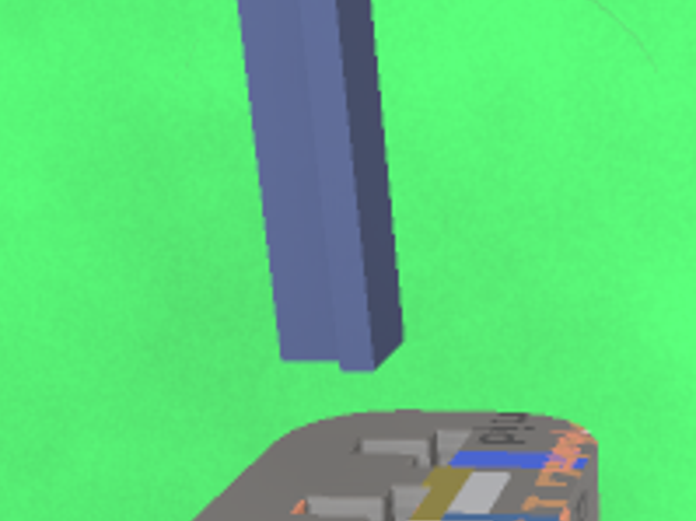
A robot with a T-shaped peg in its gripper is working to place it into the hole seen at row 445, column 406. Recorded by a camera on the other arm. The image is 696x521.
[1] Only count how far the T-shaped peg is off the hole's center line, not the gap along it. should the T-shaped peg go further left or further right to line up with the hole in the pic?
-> further right
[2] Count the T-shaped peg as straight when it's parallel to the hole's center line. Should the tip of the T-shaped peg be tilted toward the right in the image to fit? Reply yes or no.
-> no
